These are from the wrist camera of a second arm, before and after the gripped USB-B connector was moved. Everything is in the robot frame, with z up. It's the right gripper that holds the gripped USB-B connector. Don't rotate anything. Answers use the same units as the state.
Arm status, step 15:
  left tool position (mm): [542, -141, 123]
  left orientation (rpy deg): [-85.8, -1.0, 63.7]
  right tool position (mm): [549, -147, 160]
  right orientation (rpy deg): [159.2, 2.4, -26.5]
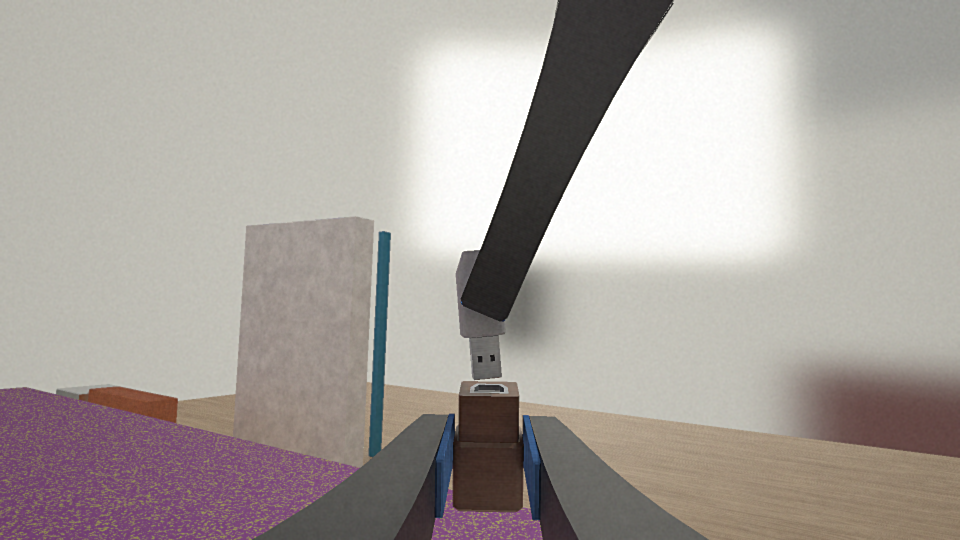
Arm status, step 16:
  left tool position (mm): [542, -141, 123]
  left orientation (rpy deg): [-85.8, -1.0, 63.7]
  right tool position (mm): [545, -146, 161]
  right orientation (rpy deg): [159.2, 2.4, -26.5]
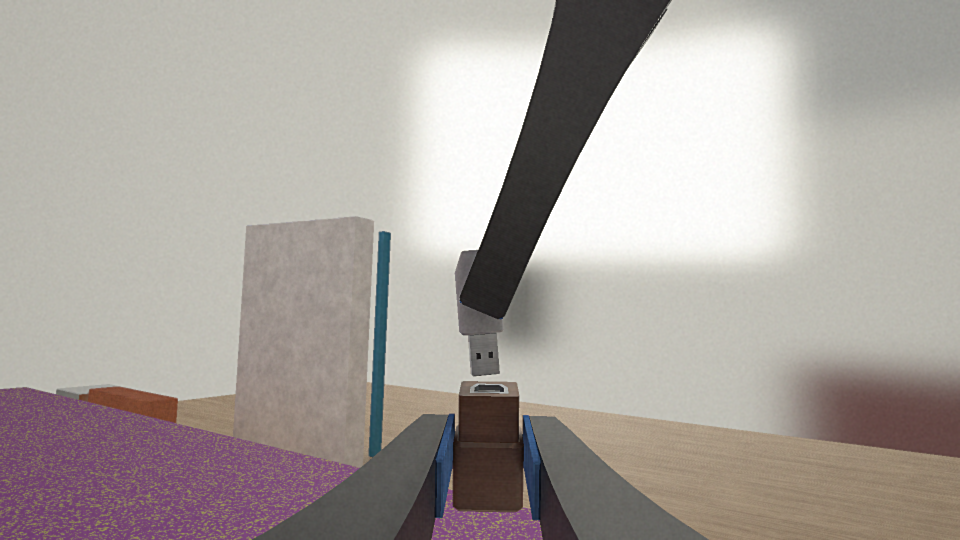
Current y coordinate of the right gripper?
-146

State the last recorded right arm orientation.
[159.2, 2.4, -26.5]
